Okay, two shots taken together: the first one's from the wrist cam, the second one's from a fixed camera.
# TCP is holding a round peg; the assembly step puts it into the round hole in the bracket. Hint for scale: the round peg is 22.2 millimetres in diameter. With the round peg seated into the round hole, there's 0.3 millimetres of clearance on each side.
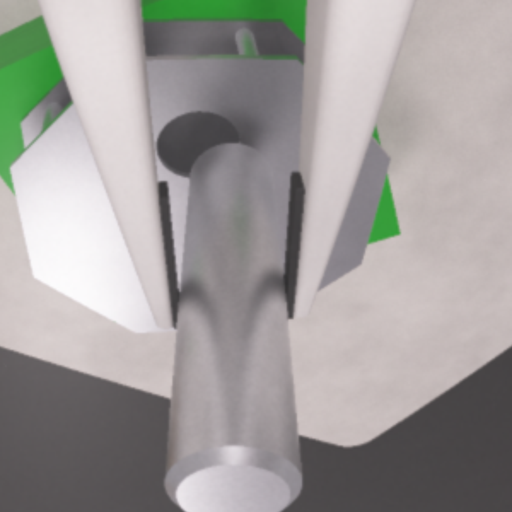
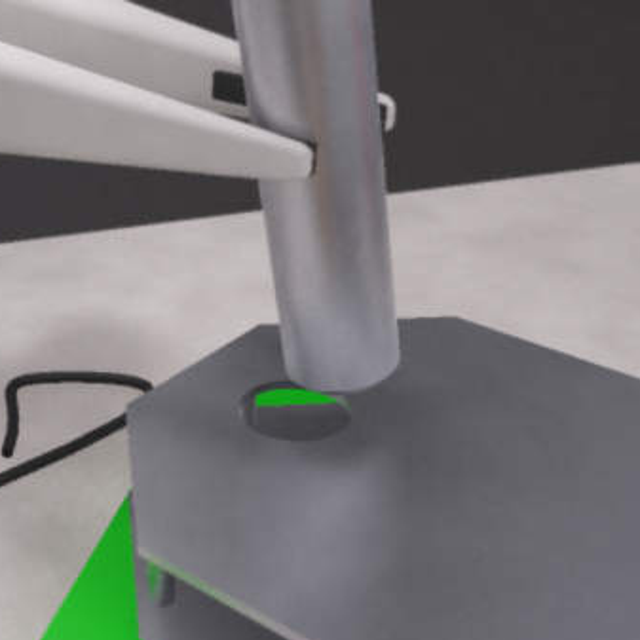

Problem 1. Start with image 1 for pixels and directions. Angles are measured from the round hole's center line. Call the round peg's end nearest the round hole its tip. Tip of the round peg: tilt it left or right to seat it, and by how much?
Left by 5°
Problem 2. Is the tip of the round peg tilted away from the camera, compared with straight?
Yes
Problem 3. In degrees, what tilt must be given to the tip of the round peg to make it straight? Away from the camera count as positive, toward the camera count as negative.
-9°
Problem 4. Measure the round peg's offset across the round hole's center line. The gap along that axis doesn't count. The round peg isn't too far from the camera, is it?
Yes, it is.
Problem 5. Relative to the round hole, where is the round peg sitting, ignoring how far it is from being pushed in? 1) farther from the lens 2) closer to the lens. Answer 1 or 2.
1
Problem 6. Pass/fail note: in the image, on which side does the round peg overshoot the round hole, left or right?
Right
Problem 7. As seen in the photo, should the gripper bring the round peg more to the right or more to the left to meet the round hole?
It should bring it more to the left.
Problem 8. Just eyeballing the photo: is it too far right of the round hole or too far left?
It's too far right.
